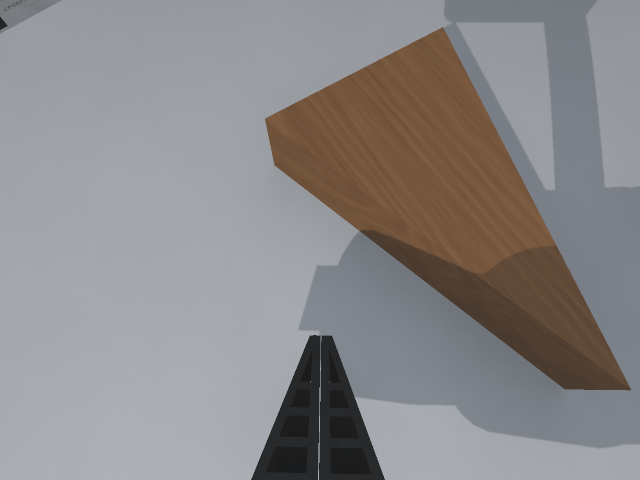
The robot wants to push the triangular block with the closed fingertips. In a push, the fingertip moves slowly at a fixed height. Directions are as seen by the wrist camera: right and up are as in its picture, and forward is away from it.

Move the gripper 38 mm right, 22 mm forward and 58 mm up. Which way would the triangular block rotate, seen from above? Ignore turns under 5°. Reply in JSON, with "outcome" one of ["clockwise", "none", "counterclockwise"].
{"outcome": "none"}

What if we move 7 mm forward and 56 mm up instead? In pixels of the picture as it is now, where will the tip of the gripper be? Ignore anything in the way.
[320, 161]

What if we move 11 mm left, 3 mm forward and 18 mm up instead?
[283, 285]

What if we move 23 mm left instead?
[243, 347]

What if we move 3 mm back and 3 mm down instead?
[320, 359]

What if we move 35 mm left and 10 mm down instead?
[199, 382]

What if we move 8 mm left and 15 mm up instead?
[292, 295]
